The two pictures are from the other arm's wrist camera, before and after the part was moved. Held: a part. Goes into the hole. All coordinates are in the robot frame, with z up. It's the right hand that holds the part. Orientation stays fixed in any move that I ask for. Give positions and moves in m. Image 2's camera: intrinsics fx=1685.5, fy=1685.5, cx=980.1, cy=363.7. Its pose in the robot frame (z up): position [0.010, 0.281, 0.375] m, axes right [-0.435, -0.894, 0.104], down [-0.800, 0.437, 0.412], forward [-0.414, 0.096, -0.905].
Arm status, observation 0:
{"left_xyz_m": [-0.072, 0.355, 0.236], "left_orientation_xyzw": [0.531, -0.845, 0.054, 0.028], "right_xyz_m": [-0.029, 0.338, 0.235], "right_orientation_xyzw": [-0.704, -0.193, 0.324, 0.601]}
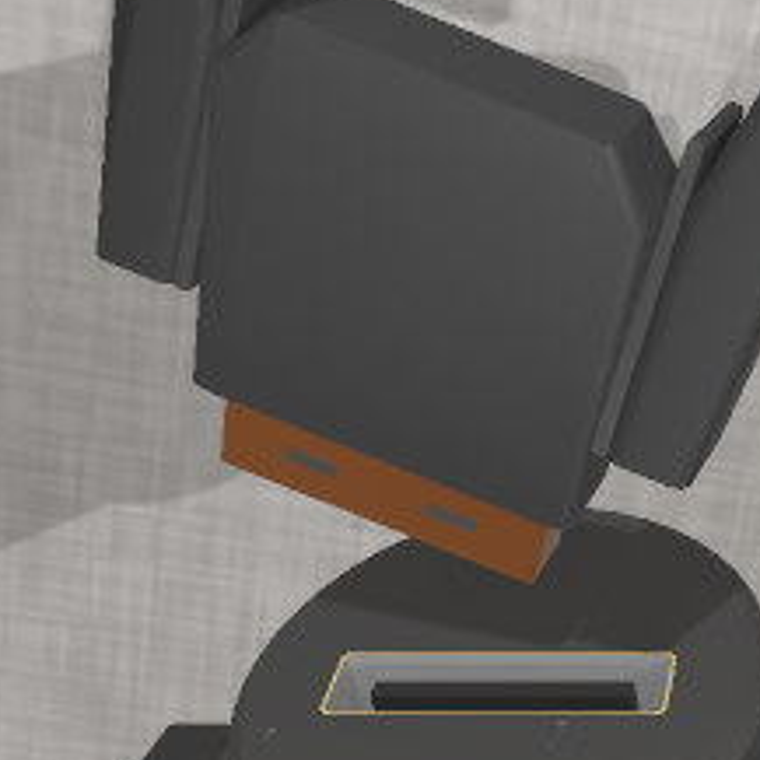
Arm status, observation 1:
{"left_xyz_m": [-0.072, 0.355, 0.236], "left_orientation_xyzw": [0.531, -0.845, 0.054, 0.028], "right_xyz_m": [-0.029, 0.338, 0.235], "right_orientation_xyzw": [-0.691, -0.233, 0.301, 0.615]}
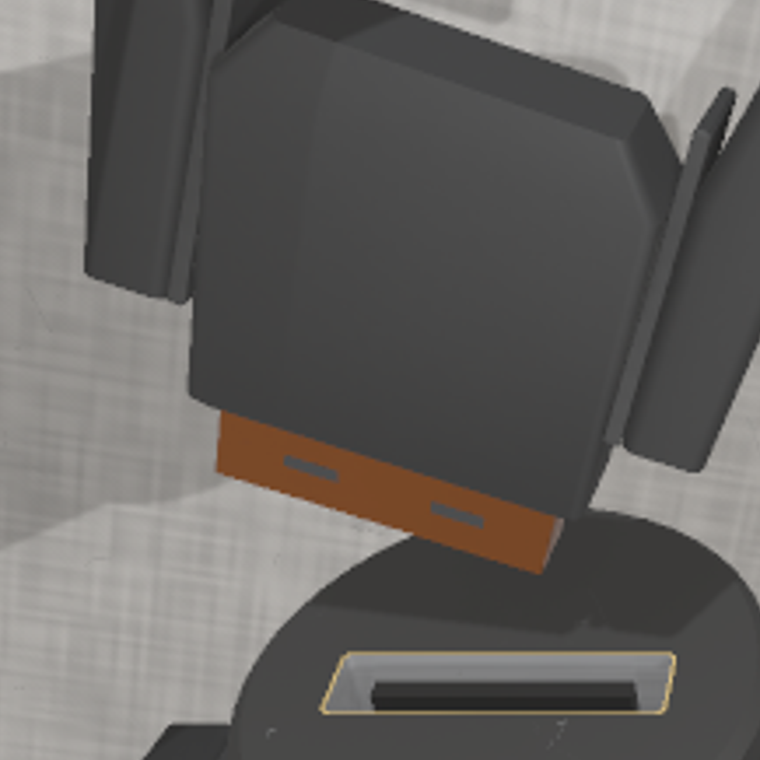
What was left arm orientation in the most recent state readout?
[0.531, -0.845, 0.054, 0.028]

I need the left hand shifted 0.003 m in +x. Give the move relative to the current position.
[0.003, 0.000, 0.000]
